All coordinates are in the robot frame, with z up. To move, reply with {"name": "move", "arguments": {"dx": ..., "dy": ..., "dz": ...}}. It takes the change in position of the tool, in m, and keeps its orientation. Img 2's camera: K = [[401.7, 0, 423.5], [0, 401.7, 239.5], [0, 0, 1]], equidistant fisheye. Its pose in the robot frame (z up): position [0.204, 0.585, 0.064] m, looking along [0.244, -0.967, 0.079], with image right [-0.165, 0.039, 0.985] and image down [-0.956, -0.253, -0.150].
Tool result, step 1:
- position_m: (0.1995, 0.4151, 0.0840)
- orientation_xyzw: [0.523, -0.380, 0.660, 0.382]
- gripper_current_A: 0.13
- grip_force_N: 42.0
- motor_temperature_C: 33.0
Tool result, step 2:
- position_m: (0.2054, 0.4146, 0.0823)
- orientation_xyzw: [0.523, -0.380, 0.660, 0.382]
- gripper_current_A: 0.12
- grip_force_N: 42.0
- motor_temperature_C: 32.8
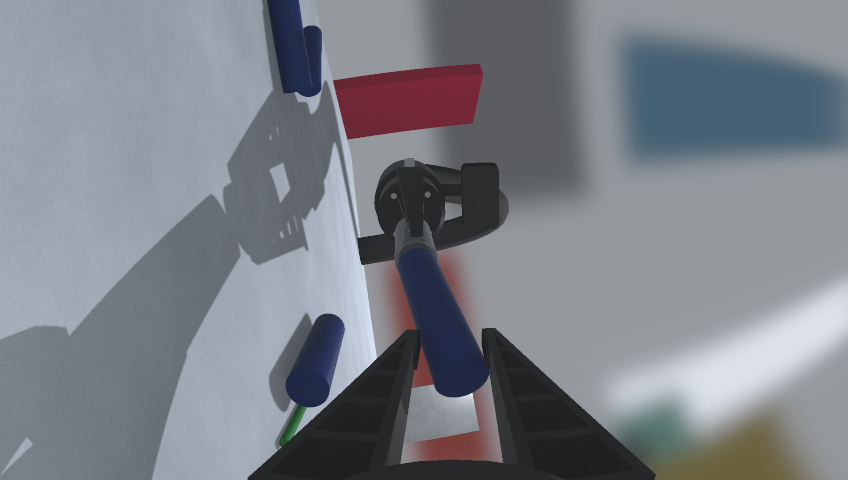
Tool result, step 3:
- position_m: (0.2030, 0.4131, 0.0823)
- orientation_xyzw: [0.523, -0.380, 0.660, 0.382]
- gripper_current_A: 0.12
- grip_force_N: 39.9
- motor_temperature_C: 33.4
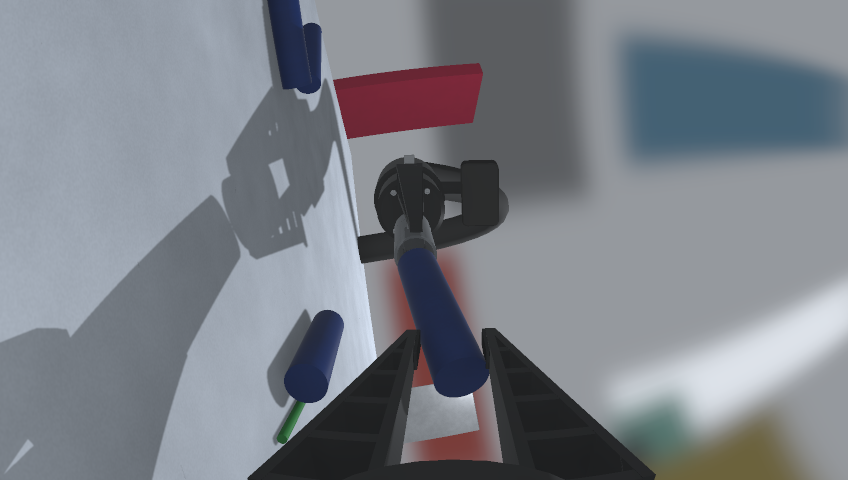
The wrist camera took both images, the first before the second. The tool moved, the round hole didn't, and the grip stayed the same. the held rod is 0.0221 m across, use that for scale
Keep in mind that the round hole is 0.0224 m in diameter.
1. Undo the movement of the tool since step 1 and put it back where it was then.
{"name": "move", "arguments": {"dx": -0.0035, "dy": 0.0020, "dz": 0.0017}}
